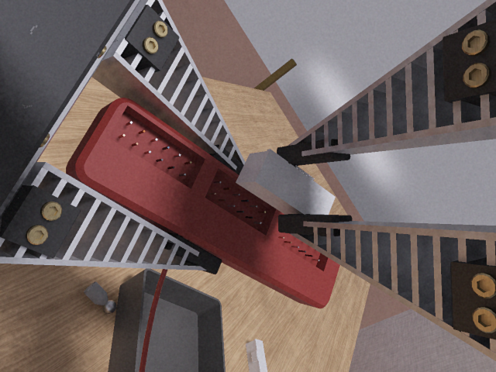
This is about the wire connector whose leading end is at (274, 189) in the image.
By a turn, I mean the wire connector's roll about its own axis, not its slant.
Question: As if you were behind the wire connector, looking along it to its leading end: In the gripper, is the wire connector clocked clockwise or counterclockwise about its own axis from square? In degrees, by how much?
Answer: clockwise, 29 deg
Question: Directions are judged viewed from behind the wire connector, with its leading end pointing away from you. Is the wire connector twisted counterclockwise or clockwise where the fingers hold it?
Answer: clockwise
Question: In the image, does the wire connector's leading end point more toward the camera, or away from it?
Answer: away
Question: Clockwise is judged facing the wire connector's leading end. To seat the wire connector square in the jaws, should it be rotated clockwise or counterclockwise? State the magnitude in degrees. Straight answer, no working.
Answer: clockwise, 29 deg
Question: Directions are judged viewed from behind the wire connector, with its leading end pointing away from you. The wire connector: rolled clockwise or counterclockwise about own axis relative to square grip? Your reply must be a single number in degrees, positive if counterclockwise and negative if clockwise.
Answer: -29
